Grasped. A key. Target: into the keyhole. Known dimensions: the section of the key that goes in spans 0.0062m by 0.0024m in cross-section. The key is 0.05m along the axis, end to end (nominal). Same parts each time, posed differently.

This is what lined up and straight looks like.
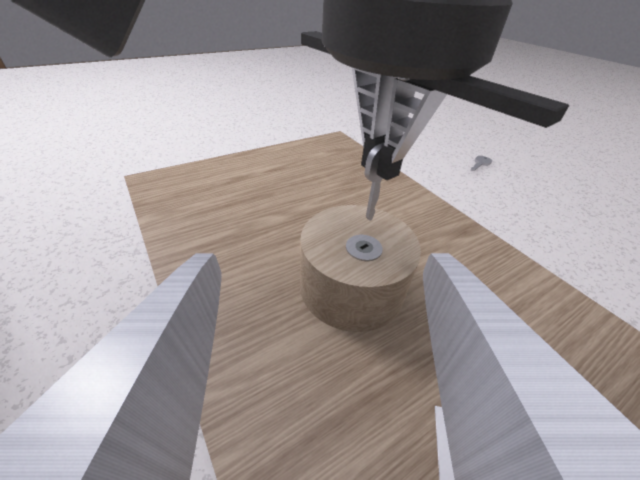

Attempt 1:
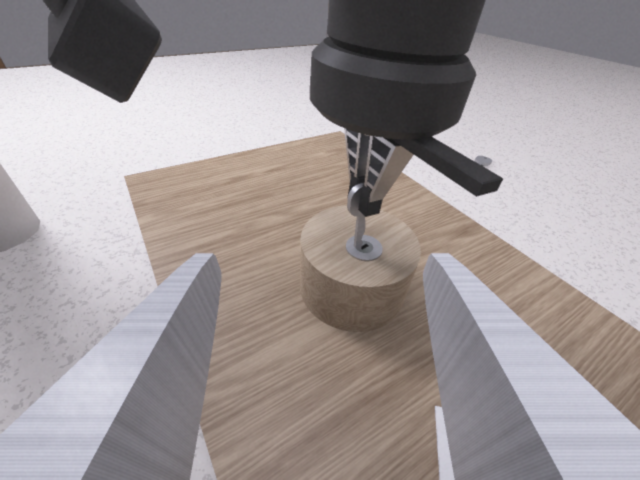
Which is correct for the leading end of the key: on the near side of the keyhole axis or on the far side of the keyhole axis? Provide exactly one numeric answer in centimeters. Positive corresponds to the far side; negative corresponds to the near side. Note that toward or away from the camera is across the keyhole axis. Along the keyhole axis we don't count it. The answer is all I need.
-0.37
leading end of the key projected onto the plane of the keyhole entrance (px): [358, 249]
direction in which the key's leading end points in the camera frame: [-0.01, 0.76, 0.65]

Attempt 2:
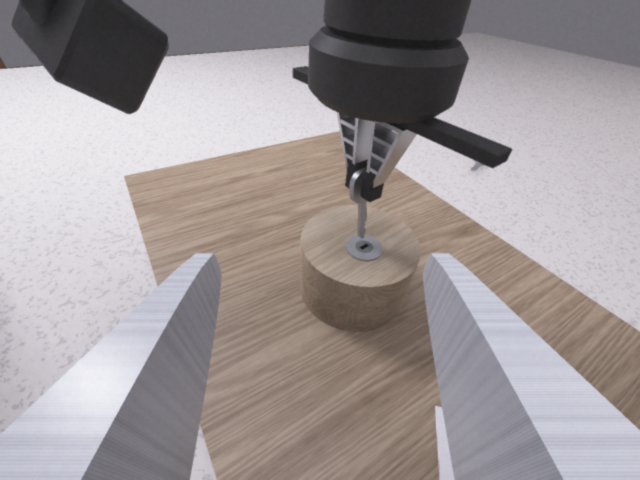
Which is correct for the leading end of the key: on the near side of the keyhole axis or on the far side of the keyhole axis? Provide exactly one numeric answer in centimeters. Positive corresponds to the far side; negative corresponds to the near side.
+0.46
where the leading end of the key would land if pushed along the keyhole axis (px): [360, 241]
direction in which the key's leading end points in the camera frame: [0.04, 0.80, 0.60]

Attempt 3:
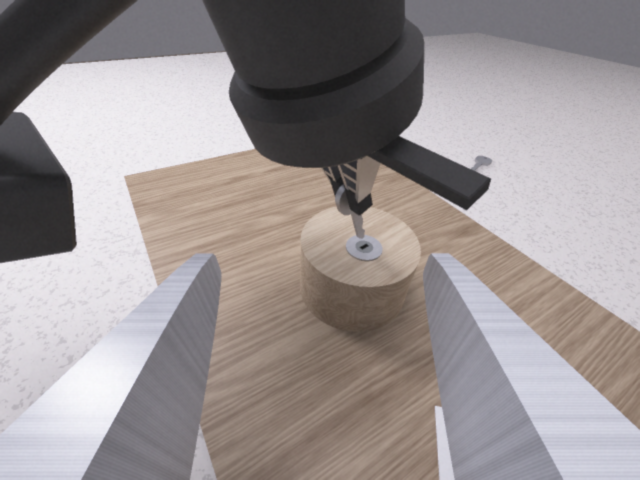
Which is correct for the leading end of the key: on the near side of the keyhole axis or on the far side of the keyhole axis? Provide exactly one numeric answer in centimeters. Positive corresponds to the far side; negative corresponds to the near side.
-0.43
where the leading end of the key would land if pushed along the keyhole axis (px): [359, 250]
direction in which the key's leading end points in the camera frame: [0.23, 0.56, 0.80]

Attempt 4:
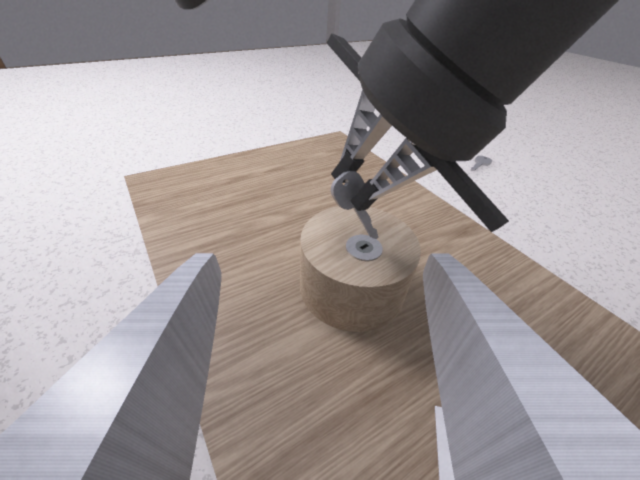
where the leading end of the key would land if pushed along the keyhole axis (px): [374, 248]
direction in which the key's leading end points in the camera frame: [0.50, 0.71, 0.49]

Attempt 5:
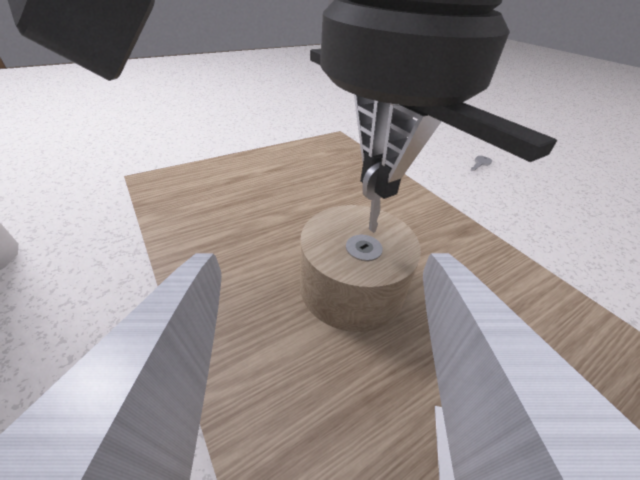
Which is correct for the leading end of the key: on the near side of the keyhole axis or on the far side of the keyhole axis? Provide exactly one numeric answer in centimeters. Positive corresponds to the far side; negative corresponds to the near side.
-0.18
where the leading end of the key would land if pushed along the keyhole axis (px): [369, 249]
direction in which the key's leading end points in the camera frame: [0.04, 0.69, 0.73]

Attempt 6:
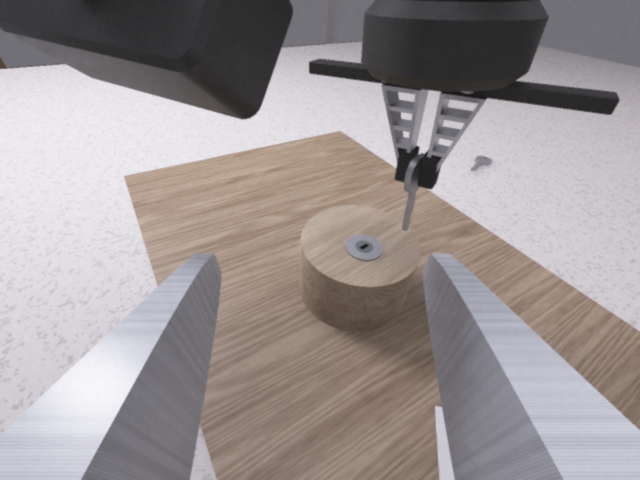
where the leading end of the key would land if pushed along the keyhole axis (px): [398, 250]
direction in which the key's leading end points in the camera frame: [0.00, 0.78, 0.63]

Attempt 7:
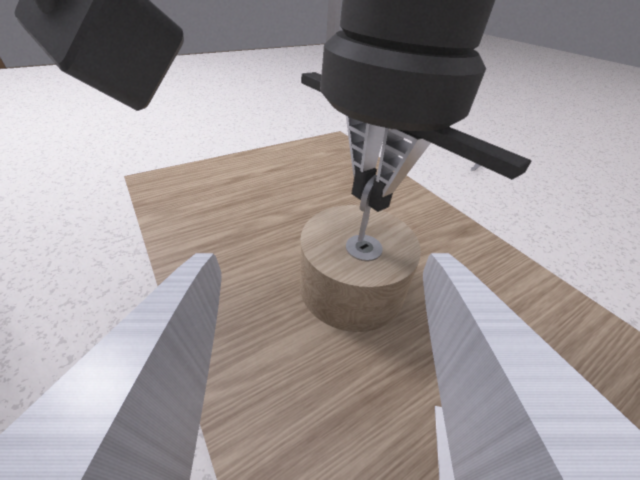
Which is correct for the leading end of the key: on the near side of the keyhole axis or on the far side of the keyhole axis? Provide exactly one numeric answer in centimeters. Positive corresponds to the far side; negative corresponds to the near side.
+0.23
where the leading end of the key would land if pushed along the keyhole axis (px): [360, 243]
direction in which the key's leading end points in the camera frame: [-0.07, 0.72, 0.69]
